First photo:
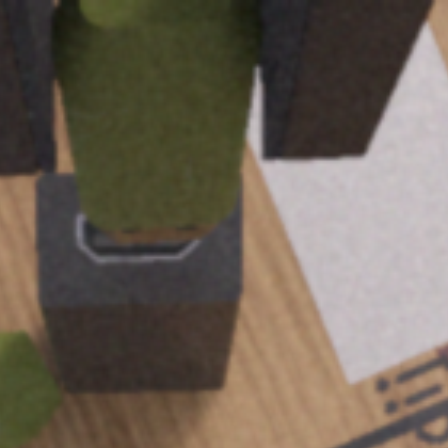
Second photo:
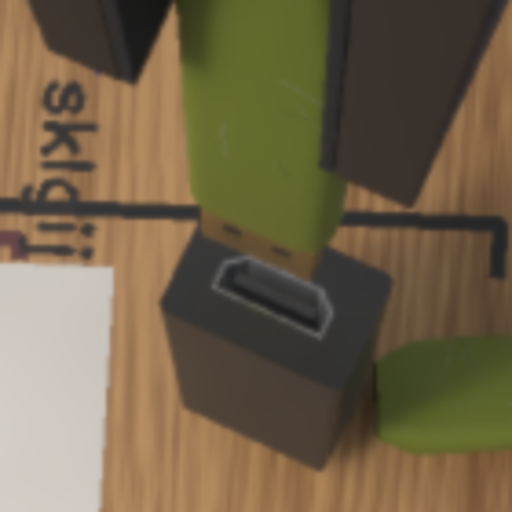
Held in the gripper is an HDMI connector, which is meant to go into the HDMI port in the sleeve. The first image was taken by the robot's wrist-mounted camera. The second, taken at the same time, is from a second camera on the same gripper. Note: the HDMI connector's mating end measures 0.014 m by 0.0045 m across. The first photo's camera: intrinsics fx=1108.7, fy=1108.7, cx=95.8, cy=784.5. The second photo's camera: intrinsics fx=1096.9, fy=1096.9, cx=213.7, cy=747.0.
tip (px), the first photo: (158, 222)
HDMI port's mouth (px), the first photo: (138, 236)
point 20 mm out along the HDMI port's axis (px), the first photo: (134, 155)
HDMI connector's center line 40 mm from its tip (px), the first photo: (156, 30)
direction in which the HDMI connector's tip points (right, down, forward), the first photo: [0.06, -0.11, 0.99]
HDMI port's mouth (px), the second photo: (275, 292)
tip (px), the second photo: (264, 243)
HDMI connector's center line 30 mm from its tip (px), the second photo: (271, 72)
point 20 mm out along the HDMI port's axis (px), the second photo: (278, 213)
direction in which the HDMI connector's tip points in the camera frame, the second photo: [0.02, 0.06, 1.00]
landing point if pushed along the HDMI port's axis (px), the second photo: (263, 272)
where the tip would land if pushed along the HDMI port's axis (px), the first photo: (159, 250)

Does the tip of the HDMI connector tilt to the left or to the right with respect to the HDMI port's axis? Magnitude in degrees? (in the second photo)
left, 1.2°

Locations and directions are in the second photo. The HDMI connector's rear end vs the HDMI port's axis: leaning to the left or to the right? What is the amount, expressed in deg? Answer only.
right, 1.2°

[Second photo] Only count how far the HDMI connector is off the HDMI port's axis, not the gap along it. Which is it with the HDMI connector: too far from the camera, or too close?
Too far from the camera, 2.6 mm.

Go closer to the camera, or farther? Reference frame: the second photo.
Closer.

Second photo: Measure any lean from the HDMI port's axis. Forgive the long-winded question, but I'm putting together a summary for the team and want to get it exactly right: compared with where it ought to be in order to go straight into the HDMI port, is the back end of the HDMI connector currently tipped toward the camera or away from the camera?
Away

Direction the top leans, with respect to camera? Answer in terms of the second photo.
Away from the camera.

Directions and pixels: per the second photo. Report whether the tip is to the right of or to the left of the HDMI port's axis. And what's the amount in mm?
left, 1.5 mm

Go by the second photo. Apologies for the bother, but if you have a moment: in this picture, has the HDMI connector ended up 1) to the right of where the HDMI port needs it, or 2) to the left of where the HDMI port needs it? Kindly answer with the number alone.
2

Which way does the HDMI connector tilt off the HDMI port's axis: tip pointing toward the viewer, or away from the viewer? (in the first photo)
away

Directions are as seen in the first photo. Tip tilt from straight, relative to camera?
2.9° away from the camera.
